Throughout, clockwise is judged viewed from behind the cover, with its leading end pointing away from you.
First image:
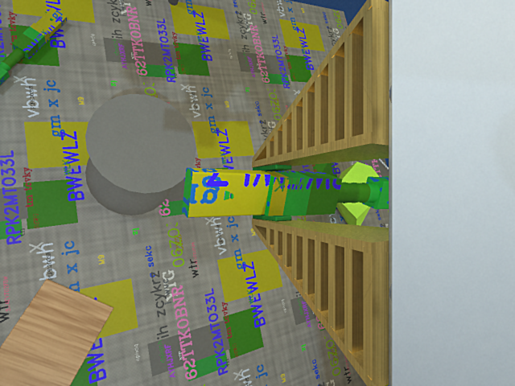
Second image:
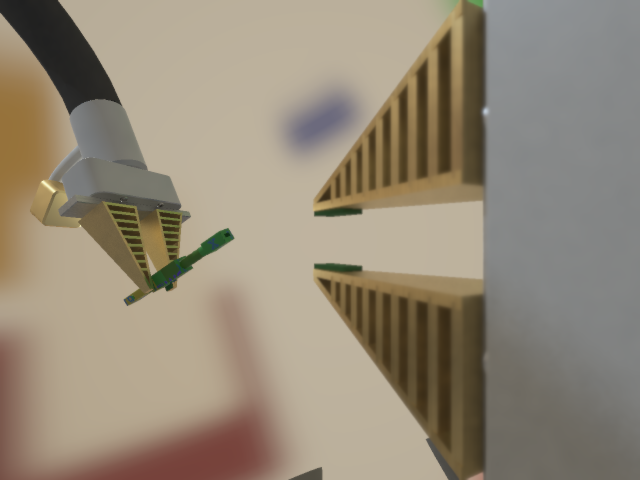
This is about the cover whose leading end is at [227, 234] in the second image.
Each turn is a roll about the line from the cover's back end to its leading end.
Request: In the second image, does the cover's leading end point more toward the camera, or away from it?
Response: Toward
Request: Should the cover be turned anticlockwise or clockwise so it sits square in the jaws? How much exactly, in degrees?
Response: Anticlockwise, 17°
